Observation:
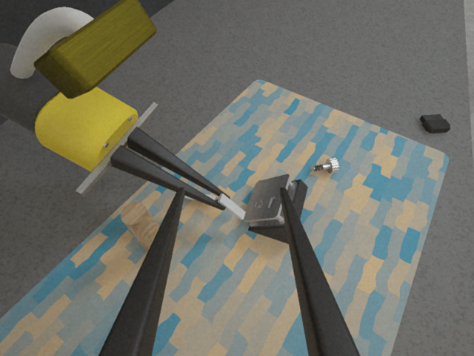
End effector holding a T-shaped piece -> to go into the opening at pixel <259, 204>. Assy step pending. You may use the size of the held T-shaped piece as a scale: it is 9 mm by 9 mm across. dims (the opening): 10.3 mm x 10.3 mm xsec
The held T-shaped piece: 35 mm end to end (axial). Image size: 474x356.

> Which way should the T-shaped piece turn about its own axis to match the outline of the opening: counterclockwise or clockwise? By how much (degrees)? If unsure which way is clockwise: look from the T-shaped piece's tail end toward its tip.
Hard to tell from this view: probably between 37 degrees clockwise and 11 degrees counterclockwise. I'd look again from closer, or from another side.
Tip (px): x=241, y=216
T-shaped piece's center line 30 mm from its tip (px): x=221, y=200
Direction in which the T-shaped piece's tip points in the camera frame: [0.66, 0.59, 0.48]
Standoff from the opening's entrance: 9.6 mm
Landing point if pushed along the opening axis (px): x=247, y=221
